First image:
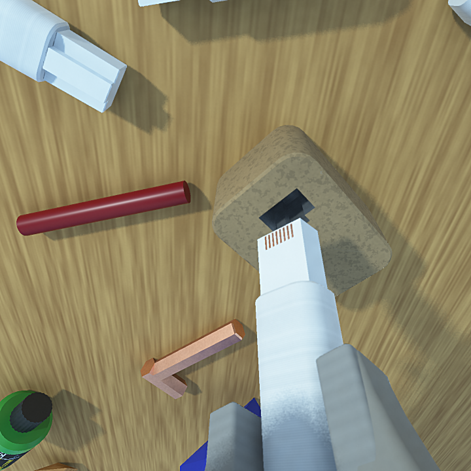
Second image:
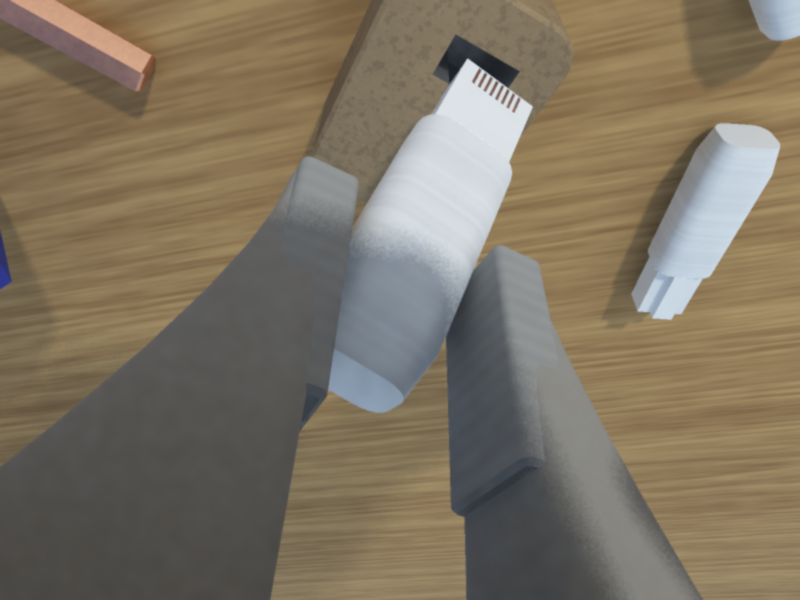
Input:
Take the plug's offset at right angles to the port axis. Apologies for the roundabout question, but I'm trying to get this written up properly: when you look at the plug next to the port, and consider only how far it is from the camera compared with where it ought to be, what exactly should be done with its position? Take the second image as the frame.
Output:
Move it farther from the camera

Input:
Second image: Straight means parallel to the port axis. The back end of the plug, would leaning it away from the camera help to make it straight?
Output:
No

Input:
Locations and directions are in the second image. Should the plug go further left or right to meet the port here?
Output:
left

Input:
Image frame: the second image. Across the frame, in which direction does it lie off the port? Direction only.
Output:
right

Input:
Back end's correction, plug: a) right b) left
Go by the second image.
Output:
a

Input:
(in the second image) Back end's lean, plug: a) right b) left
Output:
b
